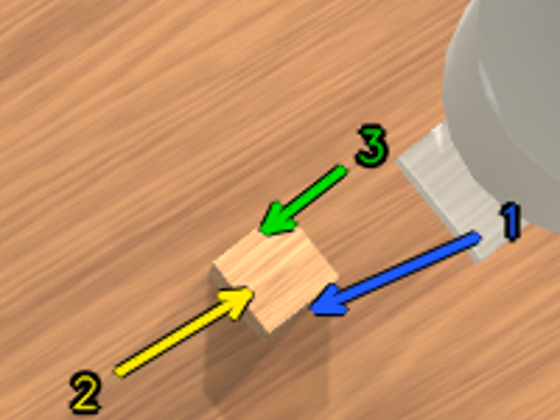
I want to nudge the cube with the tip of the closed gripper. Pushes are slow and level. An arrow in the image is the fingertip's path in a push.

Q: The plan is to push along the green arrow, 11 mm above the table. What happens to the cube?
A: It slides, and turns counterclockwise by about 15° (seen from above).

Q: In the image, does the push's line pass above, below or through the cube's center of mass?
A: Above it

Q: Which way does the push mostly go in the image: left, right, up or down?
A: left

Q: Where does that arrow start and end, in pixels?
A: From [341, 170] to [266, 229]
